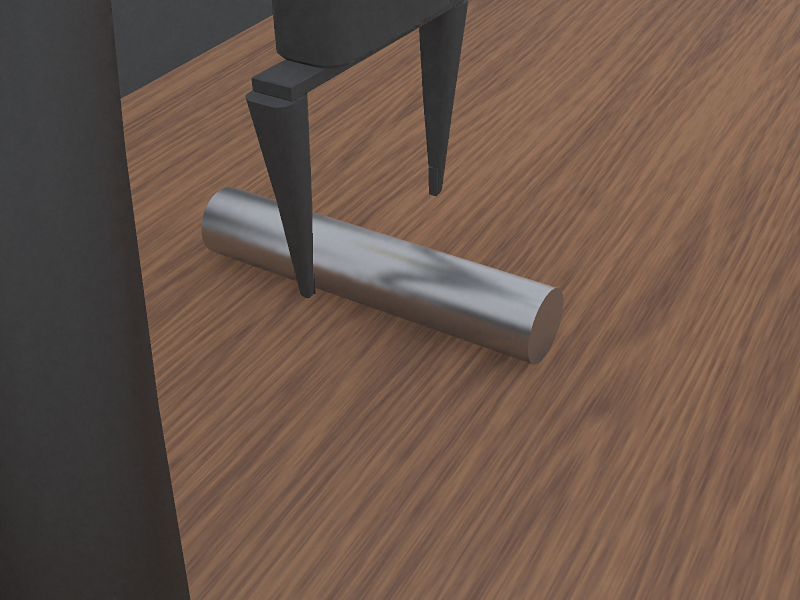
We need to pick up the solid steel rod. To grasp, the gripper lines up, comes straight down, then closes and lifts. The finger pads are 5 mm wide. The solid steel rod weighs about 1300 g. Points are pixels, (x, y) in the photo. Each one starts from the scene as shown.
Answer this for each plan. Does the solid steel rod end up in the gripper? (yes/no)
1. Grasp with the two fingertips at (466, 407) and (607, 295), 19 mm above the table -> no
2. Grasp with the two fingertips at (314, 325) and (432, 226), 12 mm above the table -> yes
